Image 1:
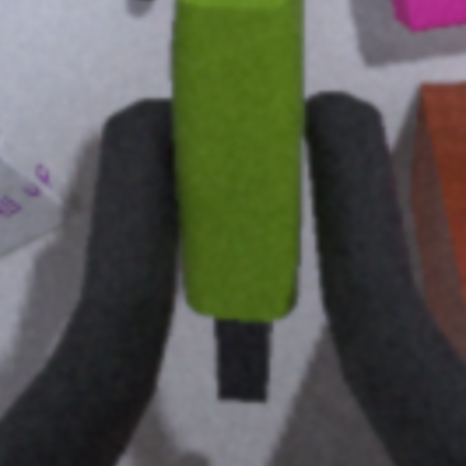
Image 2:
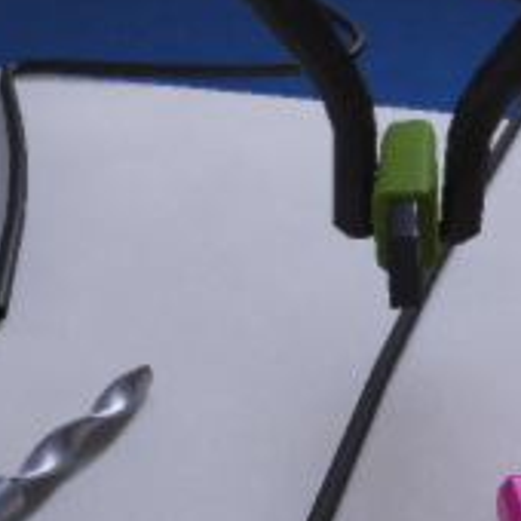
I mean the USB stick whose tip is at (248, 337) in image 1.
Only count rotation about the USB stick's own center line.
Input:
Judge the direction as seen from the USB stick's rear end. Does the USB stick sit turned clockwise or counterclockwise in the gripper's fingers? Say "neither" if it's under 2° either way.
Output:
clockwise
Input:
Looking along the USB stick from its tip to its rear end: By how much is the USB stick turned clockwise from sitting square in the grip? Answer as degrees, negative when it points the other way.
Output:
-7
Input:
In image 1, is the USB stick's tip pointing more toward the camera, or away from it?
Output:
away
